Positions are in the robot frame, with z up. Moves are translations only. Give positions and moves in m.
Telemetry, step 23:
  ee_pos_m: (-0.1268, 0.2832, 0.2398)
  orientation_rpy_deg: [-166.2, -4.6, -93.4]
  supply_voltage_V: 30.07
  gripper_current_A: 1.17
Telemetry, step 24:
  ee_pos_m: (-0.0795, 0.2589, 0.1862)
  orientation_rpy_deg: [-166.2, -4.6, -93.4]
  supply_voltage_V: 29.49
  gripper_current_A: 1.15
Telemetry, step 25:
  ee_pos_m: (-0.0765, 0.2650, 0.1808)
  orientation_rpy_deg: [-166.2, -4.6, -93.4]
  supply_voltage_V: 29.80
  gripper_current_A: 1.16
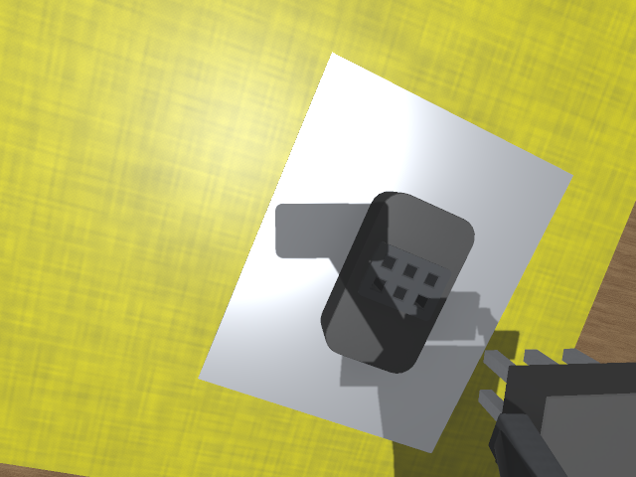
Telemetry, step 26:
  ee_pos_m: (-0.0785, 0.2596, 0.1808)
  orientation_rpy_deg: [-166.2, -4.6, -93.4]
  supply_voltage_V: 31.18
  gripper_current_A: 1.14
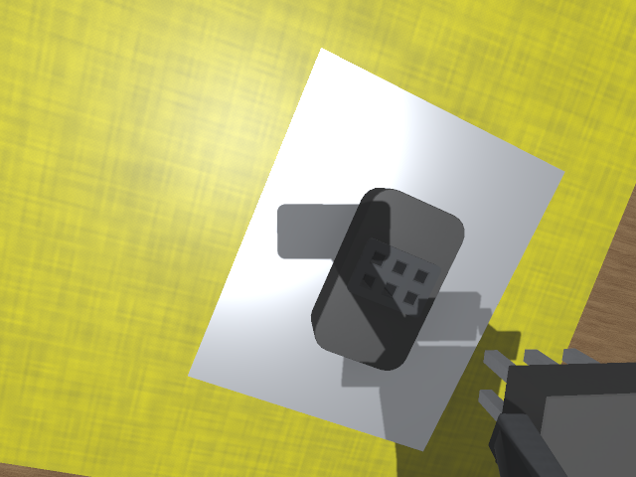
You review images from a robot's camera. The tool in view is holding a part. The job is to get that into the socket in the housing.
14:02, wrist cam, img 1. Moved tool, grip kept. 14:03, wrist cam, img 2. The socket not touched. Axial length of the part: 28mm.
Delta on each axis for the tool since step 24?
(0.0010, 0.0007, -0.0054)

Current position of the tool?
(-0.0785, 0.2596, 0.1808)
